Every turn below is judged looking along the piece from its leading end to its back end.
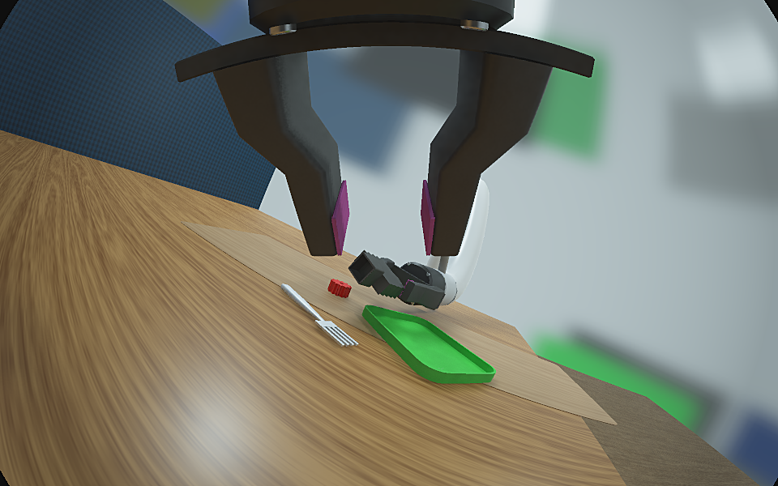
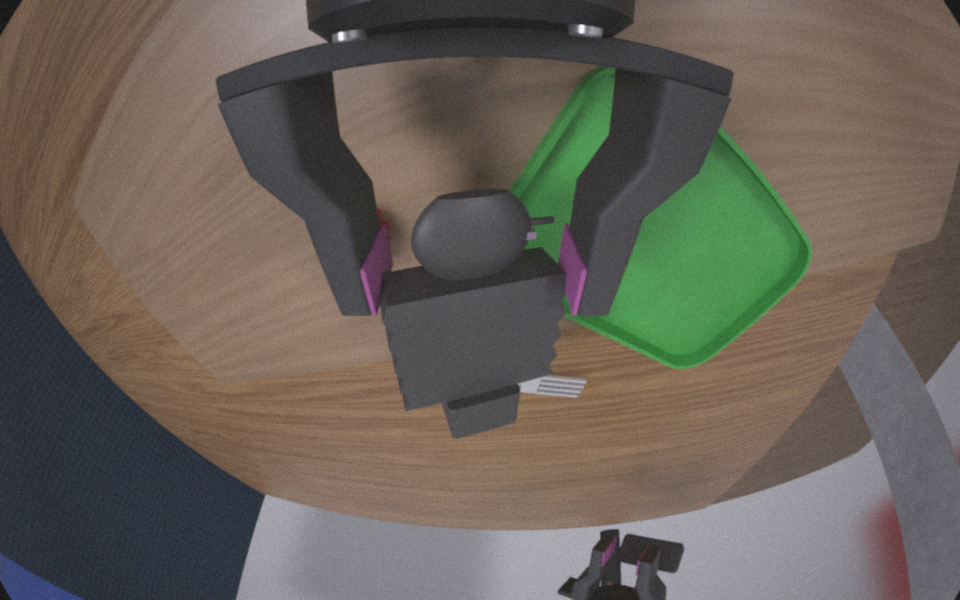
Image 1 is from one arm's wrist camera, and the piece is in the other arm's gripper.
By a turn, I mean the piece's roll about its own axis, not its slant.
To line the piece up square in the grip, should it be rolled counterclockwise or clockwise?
Counterclockwise
